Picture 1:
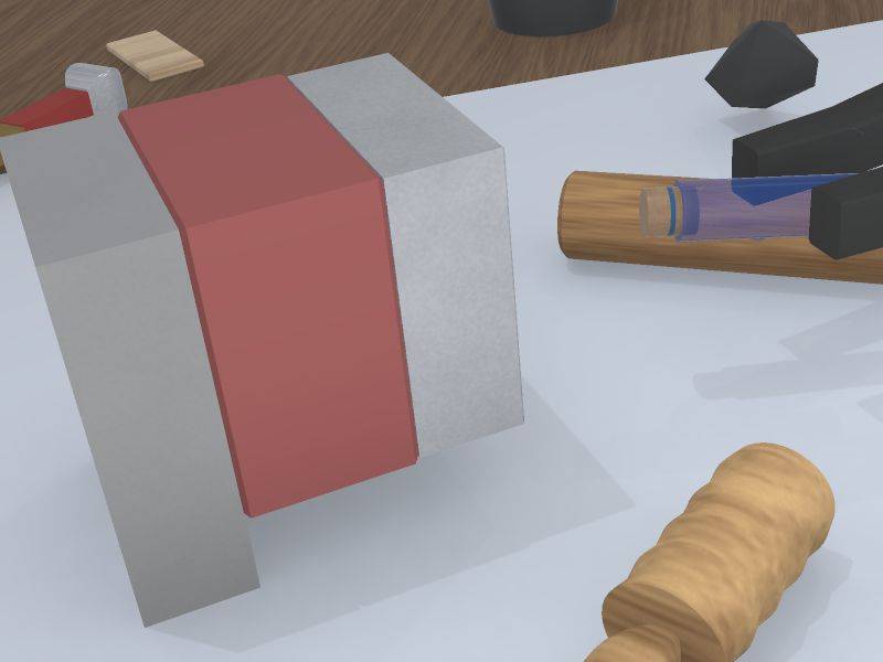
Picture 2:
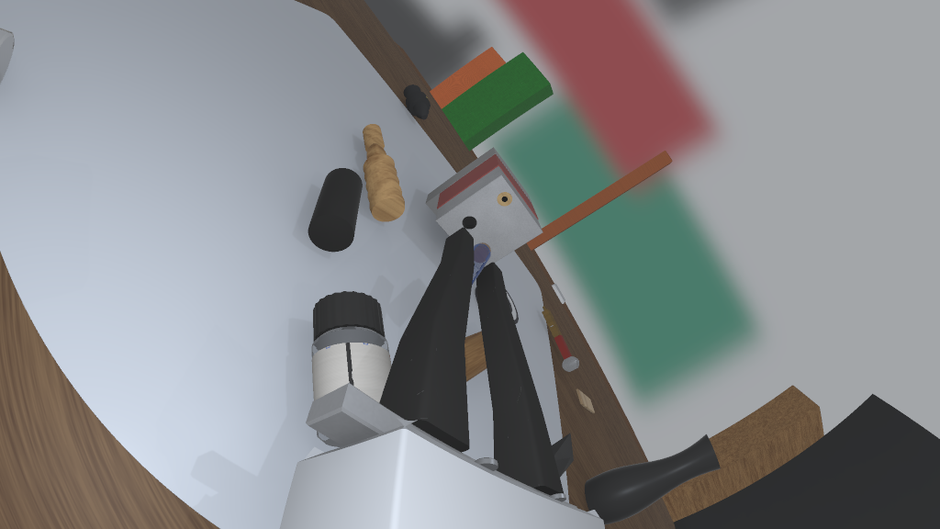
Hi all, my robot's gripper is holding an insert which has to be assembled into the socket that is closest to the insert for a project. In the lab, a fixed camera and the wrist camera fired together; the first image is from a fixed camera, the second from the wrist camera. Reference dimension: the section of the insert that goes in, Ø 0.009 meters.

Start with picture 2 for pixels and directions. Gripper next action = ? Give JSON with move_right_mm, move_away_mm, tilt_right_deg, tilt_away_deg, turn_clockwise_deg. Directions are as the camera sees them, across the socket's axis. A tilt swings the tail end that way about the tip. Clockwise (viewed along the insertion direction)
{"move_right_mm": -7.5, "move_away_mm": -0.6, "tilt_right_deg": 14, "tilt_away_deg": 14, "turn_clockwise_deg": 0}
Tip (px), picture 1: (643, 212)
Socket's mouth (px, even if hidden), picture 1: (484, 302)
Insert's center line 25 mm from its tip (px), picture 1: (779, 206)
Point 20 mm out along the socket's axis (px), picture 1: (586, 272)
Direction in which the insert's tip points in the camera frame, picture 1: [-1.00, 0.04, -0.03]
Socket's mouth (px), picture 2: (469, 222)
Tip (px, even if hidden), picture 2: (483, 250)
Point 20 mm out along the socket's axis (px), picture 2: (469, 237)
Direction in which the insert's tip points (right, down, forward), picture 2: [0.25, -0.32, 0.91]
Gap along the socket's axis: 0.035 m
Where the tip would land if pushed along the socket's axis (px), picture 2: (481, 223)
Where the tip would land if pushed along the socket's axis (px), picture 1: (470, 262)
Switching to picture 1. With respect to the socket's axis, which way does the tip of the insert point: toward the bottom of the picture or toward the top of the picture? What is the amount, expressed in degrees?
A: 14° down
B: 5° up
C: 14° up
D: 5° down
C
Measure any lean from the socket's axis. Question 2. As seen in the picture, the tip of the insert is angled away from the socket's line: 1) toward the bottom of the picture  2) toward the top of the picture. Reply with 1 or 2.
2
